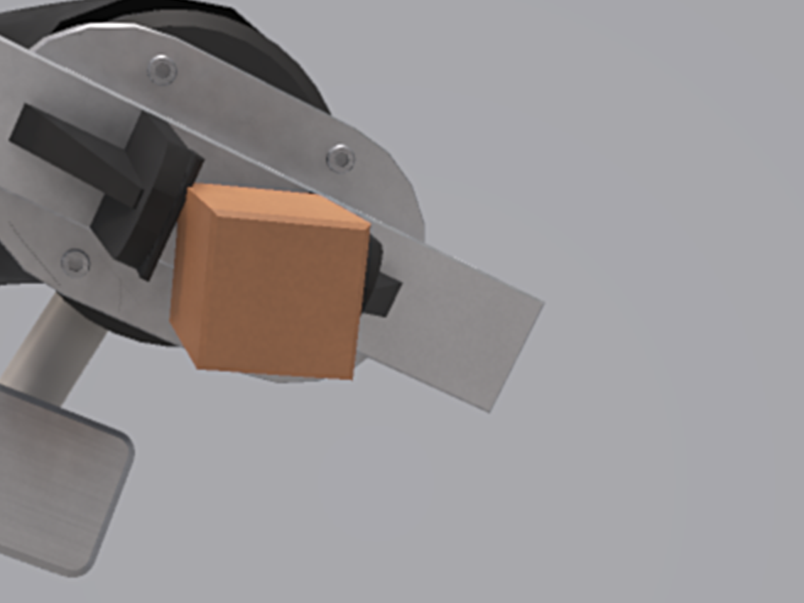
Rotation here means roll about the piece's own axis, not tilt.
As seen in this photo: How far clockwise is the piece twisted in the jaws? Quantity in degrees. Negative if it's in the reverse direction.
-20

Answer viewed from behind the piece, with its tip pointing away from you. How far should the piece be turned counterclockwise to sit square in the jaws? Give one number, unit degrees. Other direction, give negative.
20

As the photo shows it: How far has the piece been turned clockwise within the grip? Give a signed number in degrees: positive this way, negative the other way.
-20
